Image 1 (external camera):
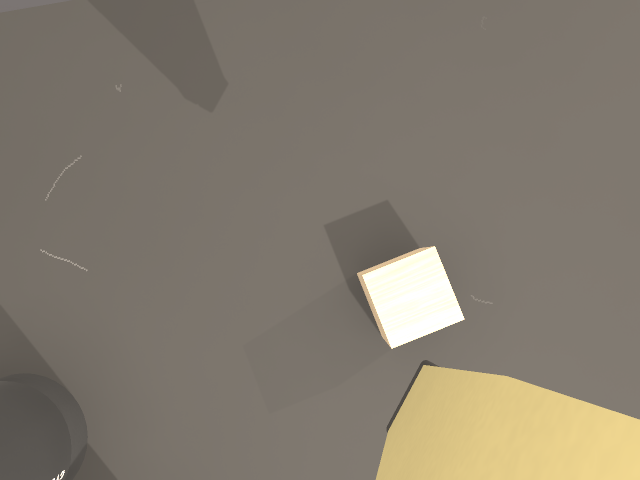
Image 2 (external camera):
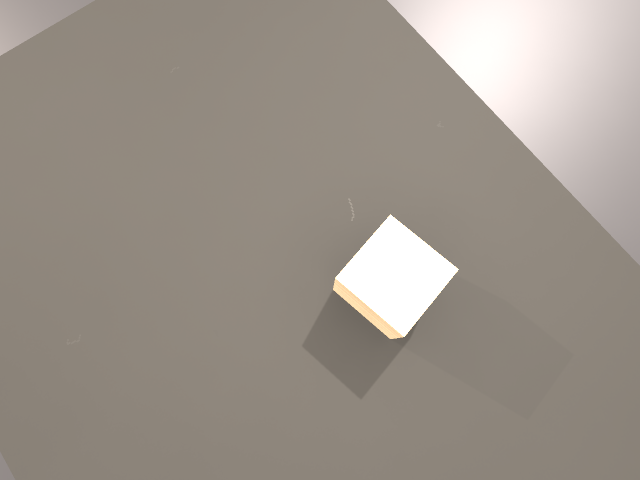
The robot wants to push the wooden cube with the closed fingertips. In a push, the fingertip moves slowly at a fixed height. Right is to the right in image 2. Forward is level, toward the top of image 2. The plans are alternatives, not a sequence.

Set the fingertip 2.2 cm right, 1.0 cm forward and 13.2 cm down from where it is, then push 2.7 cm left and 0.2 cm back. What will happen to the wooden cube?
It slides along with almost no turn.

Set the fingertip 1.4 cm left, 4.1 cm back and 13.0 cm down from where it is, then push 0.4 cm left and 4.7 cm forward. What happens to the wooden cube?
It slides along with almost no turn.

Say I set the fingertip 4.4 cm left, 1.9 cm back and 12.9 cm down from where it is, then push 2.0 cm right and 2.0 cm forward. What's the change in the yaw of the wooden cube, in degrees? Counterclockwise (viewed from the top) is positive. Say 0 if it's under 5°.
0

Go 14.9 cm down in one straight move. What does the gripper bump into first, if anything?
The wooden cube

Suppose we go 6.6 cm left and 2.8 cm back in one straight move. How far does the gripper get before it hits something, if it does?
All the way
